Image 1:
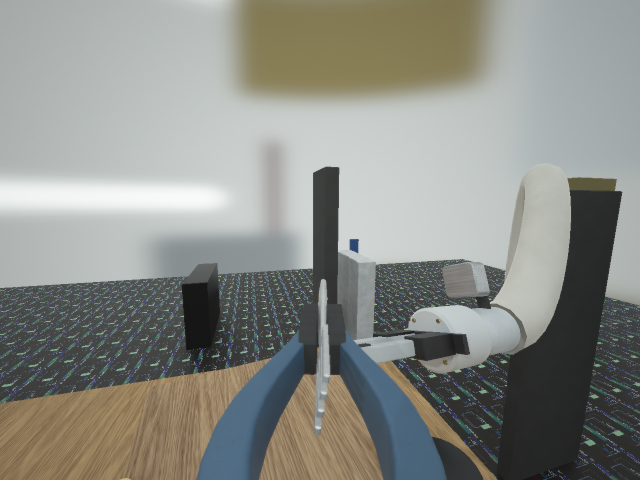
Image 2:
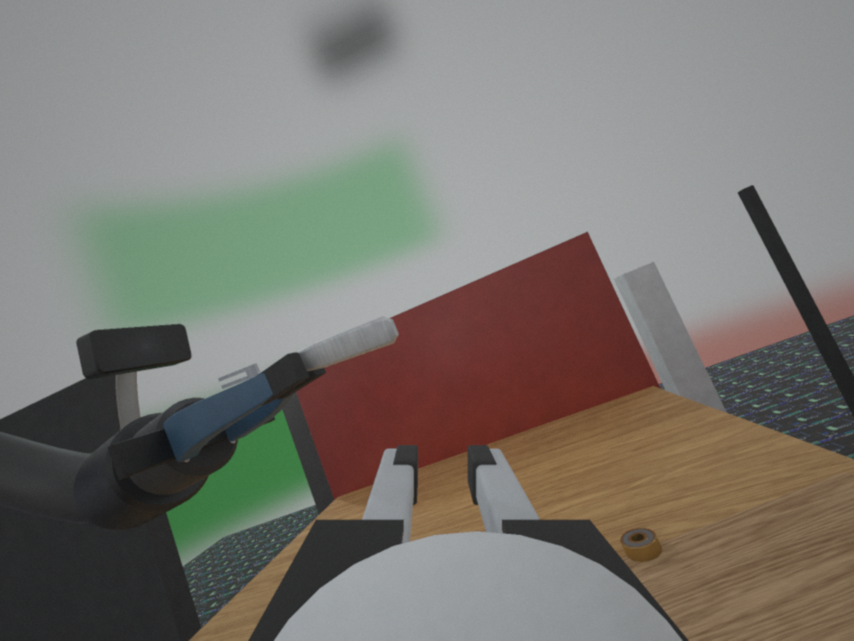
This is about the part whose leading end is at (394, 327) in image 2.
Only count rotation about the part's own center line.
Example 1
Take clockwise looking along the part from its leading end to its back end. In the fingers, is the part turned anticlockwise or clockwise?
anticlockwise

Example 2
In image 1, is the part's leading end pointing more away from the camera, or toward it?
away

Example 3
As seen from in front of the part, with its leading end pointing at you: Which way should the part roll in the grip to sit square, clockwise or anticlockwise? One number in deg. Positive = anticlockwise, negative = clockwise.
-9
